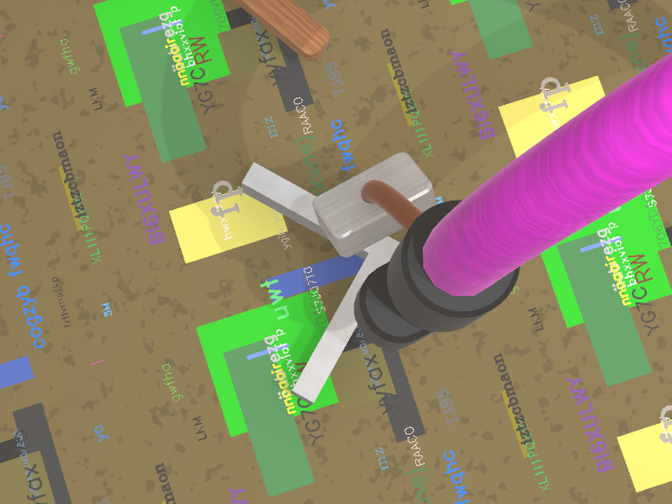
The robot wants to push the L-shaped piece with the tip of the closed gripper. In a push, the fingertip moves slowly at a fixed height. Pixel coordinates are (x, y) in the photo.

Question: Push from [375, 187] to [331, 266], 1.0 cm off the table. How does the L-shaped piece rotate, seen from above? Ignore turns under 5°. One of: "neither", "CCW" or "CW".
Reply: neither
